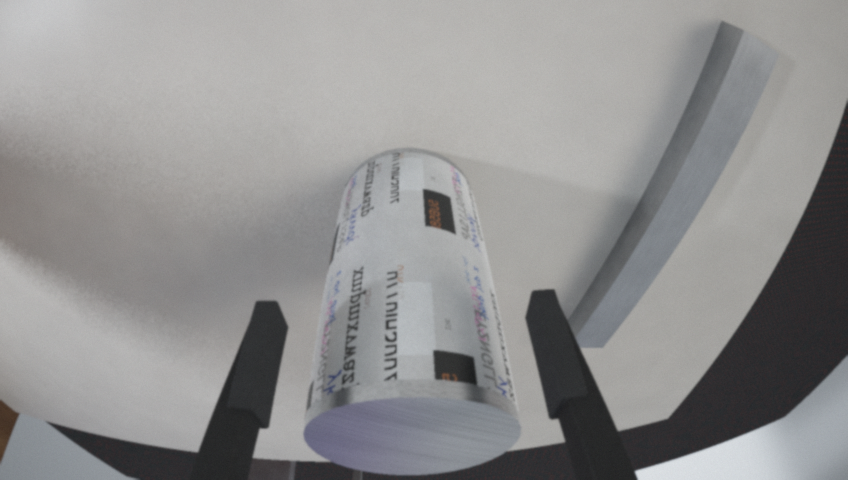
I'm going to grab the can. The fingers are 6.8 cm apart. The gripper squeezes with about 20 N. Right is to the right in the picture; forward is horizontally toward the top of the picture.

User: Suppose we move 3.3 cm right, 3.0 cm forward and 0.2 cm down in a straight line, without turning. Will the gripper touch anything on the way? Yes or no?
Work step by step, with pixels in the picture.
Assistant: Path of the gripper's tip: (404, 311) to (542, 216)
Height above the table: 9.7 cm to 9.5 cm
Nothing is in the way.
Answer: No
